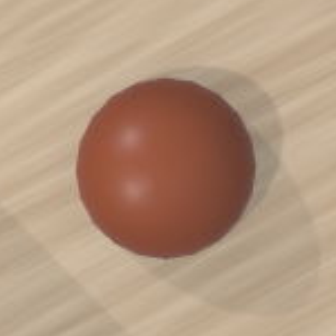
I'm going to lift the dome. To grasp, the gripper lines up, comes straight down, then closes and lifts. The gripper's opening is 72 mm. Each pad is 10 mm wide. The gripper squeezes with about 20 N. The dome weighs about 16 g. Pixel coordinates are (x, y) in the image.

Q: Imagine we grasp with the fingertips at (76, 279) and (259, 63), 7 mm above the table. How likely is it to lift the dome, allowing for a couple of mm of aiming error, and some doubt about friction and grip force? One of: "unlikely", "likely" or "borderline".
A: likely
